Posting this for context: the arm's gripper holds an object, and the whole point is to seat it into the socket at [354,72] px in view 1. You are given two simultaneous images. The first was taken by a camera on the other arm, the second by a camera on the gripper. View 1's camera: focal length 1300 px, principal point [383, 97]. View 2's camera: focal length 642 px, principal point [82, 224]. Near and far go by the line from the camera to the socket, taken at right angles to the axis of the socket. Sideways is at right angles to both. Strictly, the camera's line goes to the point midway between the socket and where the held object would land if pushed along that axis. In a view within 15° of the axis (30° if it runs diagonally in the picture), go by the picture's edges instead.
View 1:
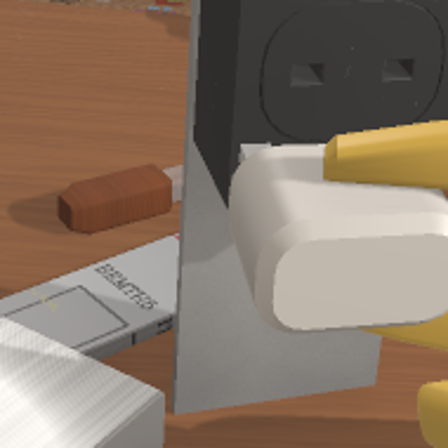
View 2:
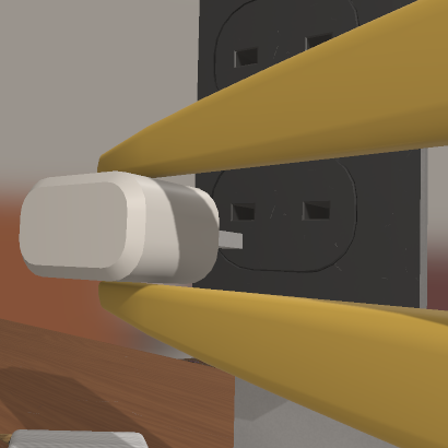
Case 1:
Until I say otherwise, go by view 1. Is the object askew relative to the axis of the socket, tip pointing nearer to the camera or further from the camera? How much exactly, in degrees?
further, 4°

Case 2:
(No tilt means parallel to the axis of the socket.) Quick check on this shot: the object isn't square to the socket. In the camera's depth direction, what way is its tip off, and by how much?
Away from the camera, 4°

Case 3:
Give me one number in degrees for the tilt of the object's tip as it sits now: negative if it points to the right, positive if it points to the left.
-3°

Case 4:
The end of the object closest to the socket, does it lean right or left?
It leans right.

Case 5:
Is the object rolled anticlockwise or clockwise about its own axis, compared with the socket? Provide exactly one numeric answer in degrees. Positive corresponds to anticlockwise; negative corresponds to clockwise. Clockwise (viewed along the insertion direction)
0

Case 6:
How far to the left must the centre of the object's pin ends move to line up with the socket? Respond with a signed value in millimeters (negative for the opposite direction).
-18.6

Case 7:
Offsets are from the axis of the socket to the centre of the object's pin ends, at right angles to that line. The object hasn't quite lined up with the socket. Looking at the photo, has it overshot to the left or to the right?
It has overshot to the left.
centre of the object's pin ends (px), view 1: [305, 149]
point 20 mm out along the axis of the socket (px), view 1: [385, 111]
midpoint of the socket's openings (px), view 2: [278, 211]
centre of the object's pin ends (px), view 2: [199, 241]
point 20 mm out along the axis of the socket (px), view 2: [248, 205]
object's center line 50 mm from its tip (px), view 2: [75, 226]
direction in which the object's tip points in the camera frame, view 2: [0.70, 0.09, 0.71]
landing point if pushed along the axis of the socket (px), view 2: [226, 243]
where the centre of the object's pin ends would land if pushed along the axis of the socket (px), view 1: [282, 113]

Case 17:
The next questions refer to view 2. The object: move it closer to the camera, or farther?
Closer

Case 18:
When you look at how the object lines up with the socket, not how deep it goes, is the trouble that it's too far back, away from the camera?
Yes
